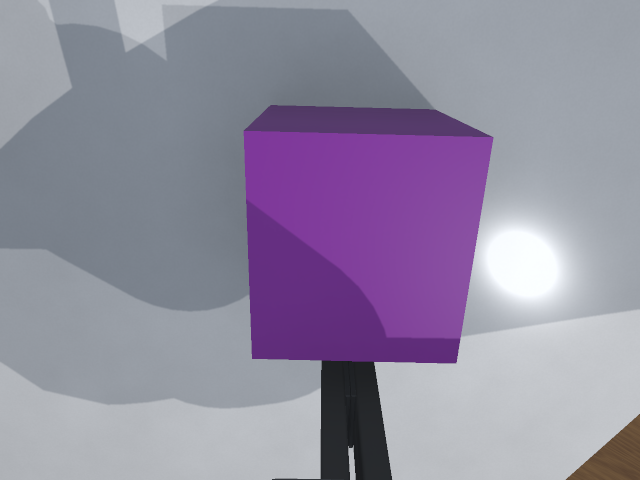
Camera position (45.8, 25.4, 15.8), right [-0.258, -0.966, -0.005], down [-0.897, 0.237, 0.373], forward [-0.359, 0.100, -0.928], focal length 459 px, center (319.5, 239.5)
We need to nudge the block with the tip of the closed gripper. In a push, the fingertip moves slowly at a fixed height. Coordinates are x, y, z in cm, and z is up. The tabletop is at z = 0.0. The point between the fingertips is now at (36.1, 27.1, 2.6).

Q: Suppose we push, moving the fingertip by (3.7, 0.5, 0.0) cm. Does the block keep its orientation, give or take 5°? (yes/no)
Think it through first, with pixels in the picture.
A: The push goes from (345, 361) to (303, 271).
In the picture, it goes mostly up.
The center of mass is at (353, 220).
The push's line passes left of the center of mass.
Pushing up, left of the center of mass, turns it clockwise.
Answer: no
